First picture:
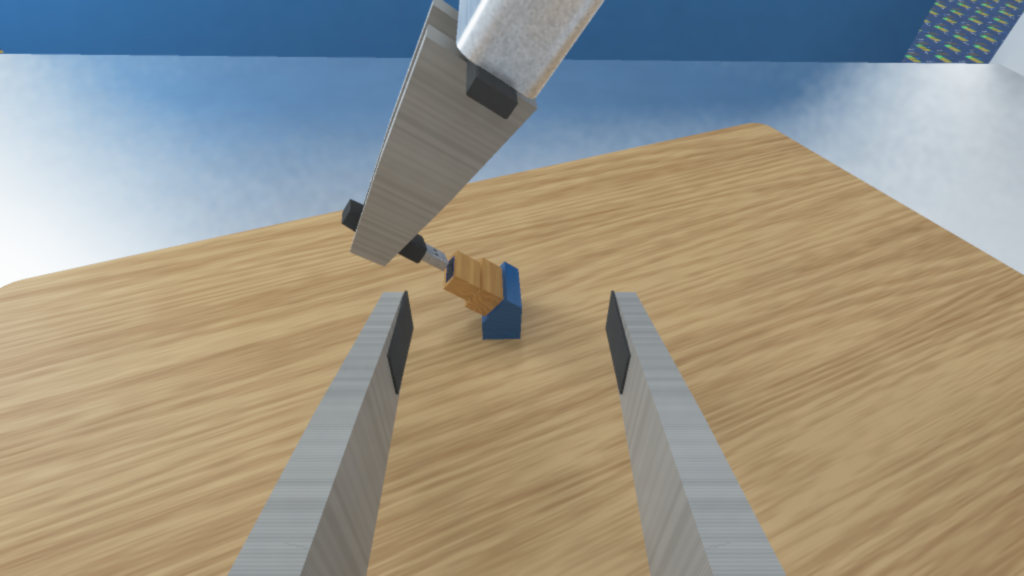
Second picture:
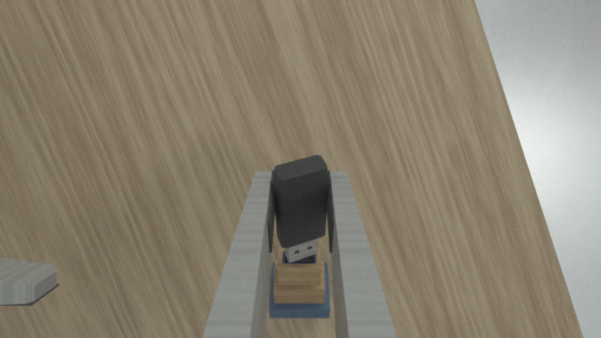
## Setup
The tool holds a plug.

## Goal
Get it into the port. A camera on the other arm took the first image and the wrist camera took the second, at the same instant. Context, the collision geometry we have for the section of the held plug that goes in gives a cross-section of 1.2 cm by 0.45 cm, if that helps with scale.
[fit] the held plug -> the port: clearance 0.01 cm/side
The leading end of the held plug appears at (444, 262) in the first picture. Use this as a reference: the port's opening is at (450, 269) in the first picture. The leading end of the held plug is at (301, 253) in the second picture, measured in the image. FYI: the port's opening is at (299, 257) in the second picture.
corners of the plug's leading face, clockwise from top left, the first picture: (444, 253), (449, 263), (443, 271), (439, 261)
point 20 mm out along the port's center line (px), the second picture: (298, 225)
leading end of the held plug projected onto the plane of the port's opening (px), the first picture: (451, 266)

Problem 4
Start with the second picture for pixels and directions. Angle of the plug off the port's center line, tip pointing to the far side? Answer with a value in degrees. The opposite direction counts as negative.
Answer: 0
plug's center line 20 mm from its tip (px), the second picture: (301, 221)

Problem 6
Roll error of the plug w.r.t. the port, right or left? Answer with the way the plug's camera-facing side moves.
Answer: right

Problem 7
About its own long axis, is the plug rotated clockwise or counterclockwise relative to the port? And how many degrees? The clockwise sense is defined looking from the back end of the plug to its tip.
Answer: 22 deg counterclockwise
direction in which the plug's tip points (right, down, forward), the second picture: [0.00, 0.73, 0.68]

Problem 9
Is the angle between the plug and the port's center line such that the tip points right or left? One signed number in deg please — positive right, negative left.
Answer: 0

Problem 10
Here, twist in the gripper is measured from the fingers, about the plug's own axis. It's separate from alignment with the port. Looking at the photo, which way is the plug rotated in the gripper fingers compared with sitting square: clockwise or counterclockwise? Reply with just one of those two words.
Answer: counterclockwise

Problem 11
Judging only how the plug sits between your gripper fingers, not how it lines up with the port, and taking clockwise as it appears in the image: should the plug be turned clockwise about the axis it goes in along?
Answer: Yes
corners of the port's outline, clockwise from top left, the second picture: (284, 252), (314, 252), (314, 262), (283, 262)
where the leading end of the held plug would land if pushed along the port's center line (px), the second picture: (301, 259)

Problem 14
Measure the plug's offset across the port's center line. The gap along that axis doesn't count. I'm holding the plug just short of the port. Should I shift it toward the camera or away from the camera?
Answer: I should shift it away from the camera.

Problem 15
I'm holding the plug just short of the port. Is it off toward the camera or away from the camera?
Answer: It's off toward the camera.
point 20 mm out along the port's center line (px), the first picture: (411, 249)
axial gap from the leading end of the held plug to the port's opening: 4 mm
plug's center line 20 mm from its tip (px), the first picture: (404, 241)

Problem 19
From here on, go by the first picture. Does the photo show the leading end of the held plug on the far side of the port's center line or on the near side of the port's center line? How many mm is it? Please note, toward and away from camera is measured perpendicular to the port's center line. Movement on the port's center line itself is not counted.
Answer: 0 mm
